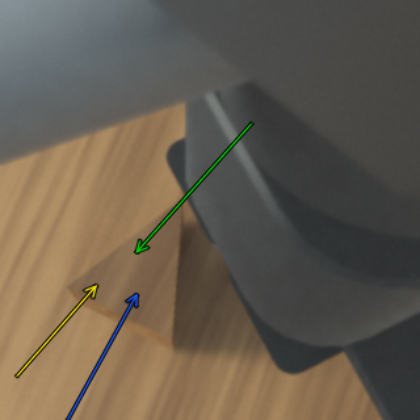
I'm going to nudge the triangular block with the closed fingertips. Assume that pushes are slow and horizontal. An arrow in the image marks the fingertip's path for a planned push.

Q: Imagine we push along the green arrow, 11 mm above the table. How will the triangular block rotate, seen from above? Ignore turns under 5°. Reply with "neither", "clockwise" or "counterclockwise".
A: counterclockwise
